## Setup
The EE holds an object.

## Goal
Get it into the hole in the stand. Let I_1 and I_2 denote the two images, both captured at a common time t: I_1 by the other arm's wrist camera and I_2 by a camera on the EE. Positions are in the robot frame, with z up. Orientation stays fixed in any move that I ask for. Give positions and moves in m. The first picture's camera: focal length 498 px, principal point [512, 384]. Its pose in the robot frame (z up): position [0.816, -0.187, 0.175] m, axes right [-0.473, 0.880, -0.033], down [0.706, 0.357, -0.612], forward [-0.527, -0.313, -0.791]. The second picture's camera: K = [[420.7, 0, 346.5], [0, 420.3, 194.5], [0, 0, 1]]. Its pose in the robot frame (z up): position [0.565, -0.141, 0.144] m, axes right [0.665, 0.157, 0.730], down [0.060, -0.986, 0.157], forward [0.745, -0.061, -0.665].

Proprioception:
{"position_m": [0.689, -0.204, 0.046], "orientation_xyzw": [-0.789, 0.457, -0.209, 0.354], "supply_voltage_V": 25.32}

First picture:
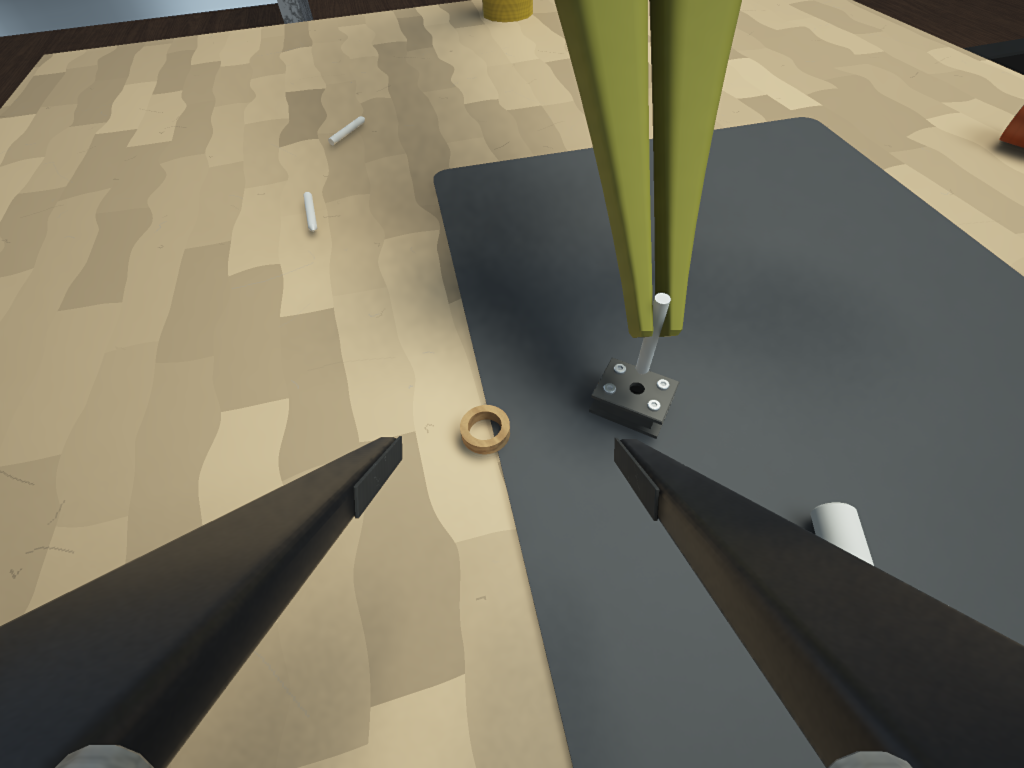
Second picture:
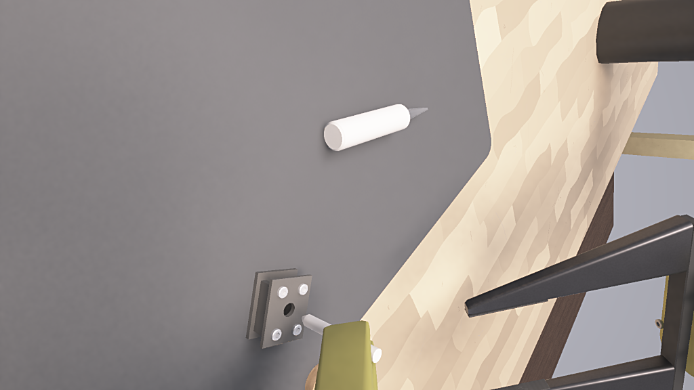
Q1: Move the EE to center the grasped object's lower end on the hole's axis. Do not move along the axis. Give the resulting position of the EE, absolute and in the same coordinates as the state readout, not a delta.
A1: [0.689, -0.204, 0.046]

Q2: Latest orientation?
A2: [-0.789, 0.457, -0.209, 0.354]
